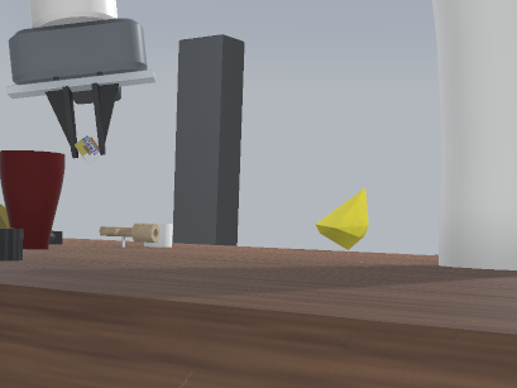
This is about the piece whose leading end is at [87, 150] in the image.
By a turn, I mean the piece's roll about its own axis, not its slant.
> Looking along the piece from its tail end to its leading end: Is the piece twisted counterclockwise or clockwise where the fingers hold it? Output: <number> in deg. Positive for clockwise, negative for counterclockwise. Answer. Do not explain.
+29
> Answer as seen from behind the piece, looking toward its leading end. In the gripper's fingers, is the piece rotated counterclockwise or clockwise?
clockwise
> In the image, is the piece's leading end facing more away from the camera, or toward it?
toward
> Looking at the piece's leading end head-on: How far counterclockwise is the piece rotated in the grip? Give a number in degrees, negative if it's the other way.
+29
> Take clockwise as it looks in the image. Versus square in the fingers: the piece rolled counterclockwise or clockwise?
counterclockwise
